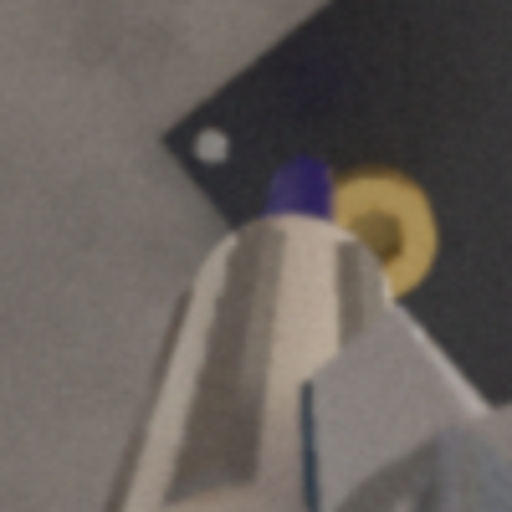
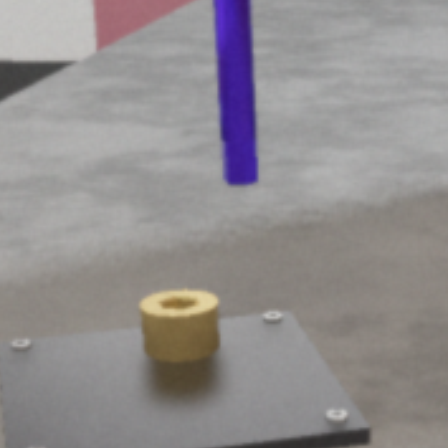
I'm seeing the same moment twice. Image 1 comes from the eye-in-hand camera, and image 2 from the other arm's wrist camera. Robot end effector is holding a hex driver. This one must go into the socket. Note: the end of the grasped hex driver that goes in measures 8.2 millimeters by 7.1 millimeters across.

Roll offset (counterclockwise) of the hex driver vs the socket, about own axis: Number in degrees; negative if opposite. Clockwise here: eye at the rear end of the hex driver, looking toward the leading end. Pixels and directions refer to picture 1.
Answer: 2.6
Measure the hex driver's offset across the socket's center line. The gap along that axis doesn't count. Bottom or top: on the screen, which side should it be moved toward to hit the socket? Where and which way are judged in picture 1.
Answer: bottom
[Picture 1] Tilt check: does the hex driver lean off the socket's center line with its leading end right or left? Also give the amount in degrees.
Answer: 0.0°
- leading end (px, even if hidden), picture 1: (303, 185)
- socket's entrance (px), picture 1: (373, 240)
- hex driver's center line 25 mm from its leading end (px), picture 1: (300, 223)
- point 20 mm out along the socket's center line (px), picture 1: (376, 270)
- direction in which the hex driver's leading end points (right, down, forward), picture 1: [0.03, -0.32, 0.95]
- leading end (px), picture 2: (240, 182)
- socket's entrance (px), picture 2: (179, 302)
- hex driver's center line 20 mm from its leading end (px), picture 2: (236, 93)
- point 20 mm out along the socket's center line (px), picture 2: (173, 217)
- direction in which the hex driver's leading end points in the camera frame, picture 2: [0.02, 0.94, 0.34]
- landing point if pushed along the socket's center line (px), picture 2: (246, 295)
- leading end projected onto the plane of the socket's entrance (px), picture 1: (306, 153)
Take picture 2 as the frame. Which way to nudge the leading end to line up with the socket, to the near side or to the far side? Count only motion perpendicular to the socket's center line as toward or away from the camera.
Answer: near side
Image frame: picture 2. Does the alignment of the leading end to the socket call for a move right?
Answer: no
